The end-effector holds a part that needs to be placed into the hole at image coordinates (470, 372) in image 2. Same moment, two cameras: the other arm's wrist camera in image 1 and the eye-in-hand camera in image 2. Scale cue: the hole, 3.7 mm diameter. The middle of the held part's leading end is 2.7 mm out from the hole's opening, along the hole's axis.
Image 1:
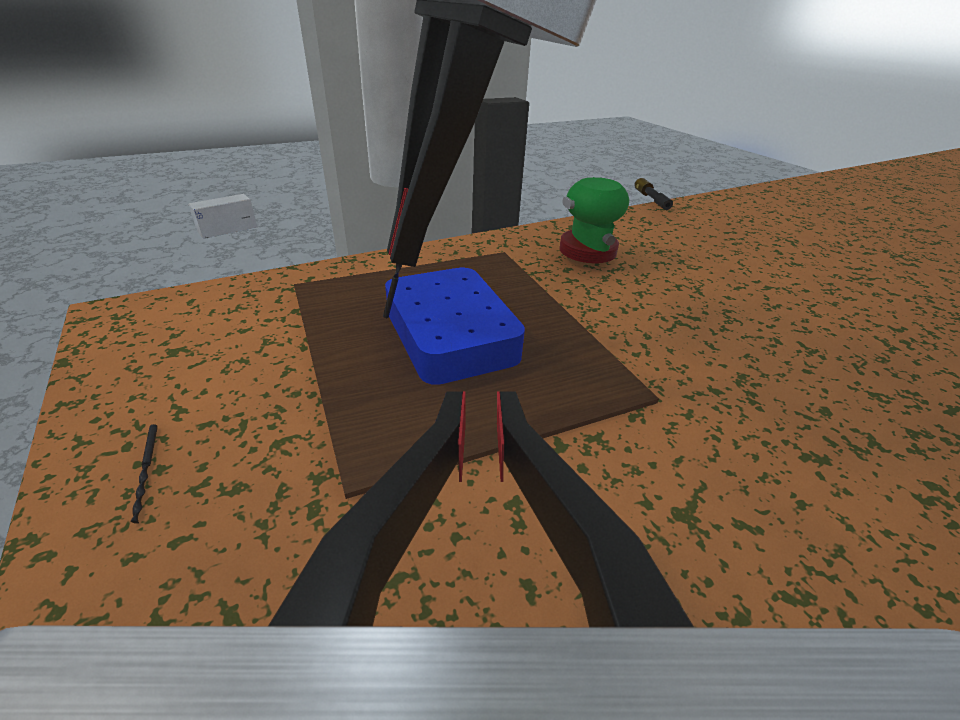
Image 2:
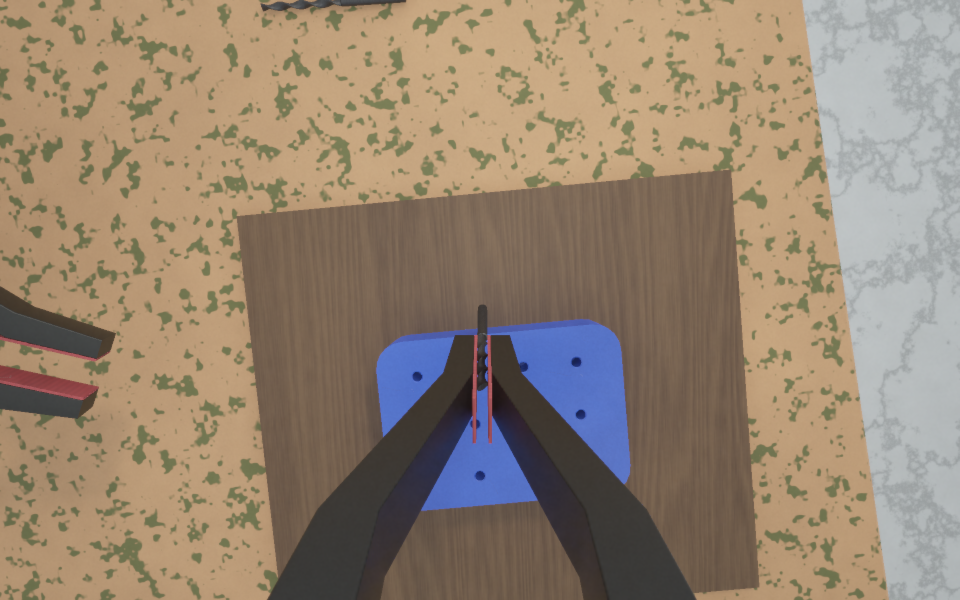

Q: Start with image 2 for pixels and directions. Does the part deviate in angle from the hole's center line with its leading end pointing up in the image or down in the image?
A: up

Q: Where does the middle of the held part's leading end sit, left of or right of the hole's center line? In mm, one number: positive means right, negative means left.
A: 4.6

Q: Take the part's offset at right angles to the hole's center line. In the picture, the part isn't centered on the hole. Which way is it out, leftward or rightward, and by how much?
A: Rightward, 4.6 mm
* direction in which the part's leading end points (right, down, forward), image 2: [0.00, -0.35, 0.94]
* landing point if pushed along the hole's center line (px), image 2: [482, 307]
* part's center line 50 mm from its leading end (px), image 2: [482, 373]
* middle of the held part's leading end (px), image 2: [482, 308]
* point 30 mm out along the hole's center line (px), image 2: [467, 389]
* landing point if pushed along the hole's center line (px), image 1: [386, 320]

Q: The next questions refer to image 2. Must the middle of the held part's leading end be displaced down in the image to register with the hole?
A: yes

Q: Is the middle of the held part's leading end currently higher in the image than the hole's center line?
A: yes
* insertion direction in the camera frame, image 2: [0.01, -0.05, 1.00]
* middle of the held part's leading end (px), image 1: [385, 317]
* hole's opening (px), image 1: [427, 319]
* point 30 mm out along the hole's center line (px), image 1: [426, 273]

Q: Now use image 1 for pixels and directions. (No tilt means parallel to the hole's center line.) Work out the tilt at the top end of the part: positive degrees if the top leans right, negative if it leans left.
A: +17°

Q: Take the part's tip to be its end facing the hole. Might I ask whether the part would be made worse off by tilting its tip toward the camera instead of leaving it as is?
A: Yes
